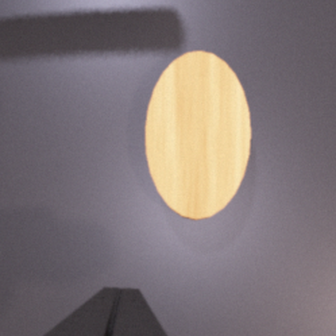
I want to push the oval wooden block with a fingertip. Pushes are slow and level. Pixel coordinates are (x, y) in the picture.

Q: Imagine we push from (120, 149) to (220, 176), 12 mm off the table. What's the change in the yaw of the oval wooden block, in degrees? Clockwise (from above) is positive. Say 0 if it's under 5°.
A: -48
